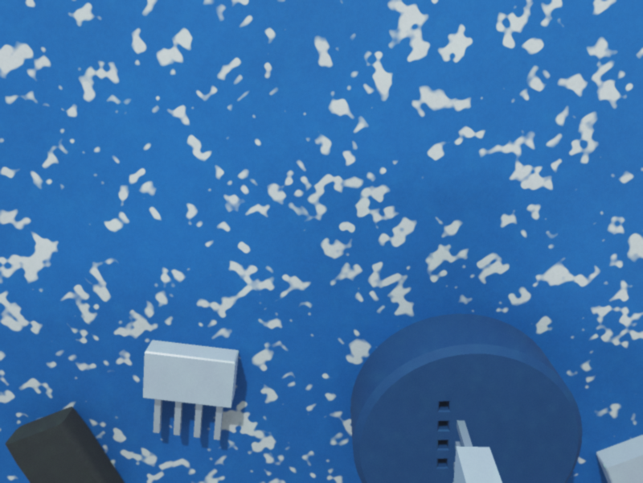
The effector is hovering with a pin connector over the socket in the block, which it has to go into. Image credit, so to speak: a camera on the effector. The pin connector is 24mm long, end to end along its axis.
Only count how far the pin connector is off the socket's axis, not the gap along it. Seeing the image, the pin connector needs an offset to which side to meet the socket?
The left
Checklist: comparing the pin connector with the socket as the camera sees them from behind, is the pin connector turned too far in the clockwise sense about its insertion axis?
Yes
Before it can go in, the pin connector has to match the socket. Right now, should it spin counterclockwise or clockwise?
counterclockwise
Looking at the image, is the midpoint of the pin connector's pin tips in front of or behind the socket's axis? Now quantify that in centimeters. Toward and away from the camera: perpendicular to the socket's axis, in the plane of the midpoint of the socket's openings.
in front, 0.2 cm
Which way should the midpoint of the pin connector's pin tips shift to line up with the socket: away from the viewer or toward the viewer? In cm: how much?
away, 0.2 cm
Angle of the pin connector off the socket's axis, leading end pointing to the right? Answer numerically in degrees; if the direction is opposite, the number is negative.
2
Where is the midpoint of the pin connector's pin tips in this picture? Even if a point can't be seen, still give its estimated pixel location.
(458, 454)
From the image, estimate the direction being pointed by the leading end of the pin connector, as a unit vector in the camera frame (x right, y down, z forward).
[0.04, -0.30, 0.95]
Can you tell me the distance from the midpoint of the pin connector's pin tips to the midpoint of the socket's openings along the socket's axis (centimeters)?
0.9 cm
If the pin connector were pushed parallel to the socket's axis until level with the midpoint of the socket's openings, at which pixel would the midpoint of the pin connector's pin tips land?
(449, 427)
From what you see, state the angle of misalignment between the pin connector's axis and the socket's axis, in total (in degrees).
2°
